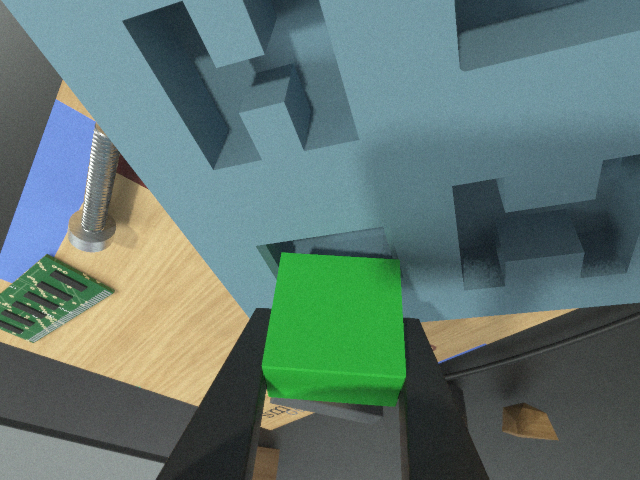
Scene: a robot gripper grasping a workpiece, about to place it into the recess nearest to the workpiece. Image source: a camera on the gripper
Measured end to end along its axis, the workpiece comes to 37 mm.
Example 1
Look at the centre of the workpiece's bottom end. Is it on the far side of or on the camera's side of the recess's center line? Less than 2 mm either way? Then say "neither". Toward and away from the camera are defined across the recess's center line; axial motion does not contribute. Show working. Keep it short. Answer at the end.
Leading end at [339, 274], recess at [331, 262]
Gap along the axis ≈ 2.3 mm
Pushed straight in, it lands at [339, 268]
Its miss has a component of 5.5 px away from the camera
Scale that way ≈ 1.99 px/mm
Offset = 5.5 / 1.99 = 2.8 mm
Answer: Far side
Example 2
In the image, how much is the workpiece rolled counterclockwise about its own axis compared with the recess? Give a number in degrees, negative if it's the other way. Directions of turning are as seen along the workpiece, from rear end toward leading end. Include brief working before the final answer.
Across its leading end, its midline runs from [284, 270] to [394, 277]
Matched to the recess, that would run from [288, 280] to [393, 267]
So it's rolled about 17° clockwise
Answer: -17
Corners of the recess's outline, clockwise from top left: [264, 249], [383, 231], [396, 274], [287, 287]
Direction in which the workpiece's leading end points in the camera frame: [0.08, -0.75, 0.66]
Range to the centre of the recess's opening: 13.6 cm
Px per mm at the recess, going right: 3.2
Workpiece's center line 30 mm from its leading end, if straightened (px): [333, 364]
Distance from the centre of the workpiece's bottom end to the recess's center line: 3.9 mm
